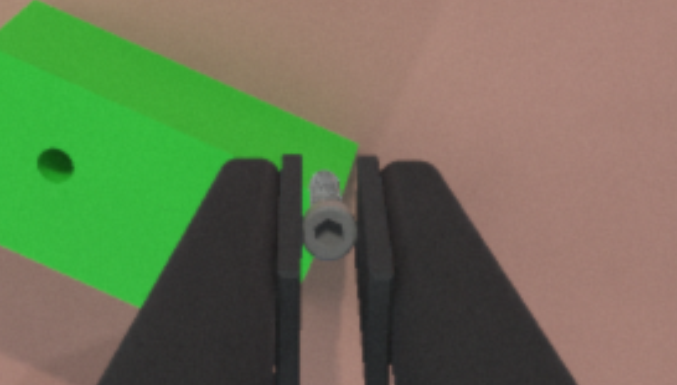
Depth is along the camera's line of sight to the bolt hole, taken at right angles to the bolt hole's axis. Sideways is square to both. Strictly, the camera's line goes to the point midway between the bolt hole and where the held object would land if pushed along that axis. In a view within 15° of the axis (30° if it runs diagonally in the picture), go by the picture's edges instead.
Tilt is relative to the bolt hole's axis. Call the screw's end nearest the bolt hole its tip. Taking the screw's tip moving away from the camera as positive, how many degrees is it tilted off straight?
18°
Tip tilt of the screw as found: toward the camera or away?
As found, the tip is tilted 18° away from the camera.
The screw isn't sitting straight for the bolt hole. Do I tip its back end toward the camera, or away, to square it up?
Away
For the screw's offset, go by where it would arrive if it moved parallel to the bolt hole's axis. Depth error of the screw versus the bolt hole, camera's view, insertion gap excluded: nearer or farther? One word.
nearer
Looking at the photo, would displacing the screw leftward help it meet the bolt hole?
Yes
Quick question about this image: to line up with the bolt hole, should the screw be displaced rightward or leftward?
It should be displaced leftward.
